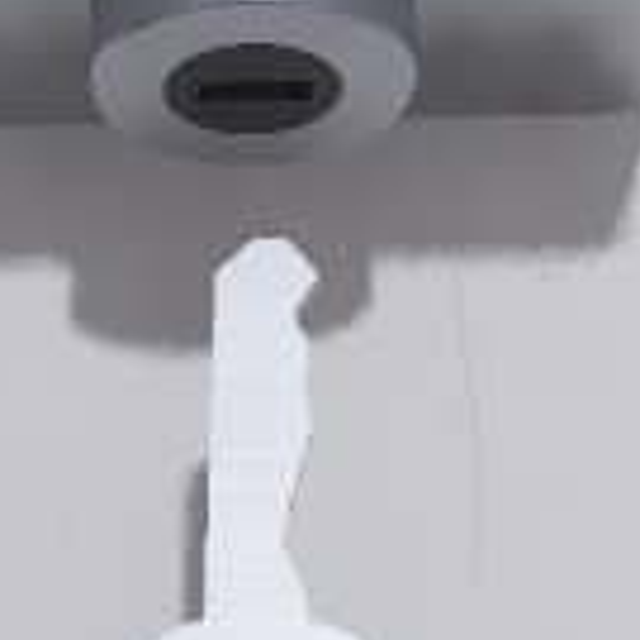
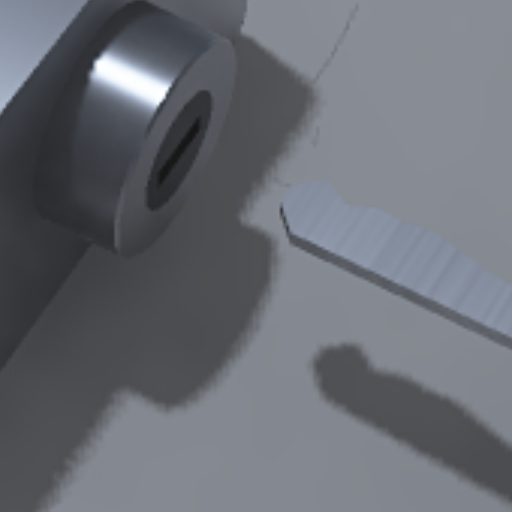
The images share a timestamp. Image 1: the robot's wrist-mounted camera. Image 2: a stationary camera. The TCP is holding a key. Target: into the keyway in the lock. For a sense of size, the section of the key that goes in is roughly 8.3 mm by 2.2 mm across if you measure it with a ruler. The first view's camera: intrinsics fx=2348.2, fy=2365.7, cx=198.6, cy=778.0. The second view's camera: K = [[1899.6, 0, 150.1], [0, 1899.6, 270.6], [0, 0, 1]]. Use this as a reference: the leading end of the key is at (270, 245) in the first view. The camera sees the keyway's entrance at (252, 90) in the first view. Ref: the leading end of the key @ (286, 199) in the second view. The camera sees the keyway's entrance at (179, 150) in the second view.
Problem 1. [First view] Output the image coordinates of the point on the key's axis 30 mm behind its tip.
(260, 605)

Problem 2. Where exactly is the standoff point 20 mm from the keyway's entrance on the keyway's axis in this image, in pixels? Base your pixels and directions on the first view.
(255, 327)

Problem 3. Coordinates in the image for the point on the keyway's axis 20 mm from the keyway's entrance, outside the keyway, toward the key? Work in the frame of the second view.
(344, 230)

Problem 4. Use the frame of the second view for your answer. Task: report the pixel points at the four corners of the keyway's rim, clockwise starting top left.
(200, 113), (199, 129), (157, 188), (158, 172)

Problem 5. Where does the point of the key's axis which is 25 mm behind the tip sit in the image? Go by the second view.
(497, 298)

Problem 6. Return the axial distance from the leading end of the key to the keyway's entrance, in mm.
13 mm

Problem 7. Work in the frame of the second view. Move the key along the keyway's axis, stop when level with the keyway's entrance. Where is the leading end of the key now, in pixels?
(184, 150)

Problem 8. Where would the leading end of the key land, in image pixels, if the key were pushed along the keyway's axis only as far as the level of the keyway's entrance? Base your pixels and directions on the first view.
(268, 99)

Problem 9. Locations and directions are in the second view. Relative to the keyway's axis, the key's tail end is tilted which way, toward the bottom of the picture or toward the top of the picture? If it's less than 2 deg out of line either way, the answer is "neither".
neither

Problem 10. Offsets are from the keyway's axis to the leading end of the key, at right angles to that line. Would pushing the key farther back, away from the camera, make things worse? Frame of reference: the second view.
Yes

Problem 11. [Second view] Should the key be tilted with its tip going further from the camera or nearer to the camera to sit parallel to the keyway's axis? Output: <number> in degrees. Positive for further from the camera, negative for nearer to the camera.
-5

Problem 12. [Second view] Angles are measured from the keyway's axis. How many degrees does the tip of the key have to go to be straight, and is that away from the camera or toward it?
5°, toward the camera
